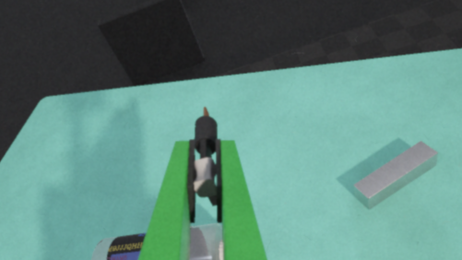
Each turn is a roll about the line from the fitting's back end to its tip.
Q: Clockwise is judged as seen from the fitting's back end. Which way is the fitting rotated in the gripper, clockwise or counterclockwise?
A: counterclockwise
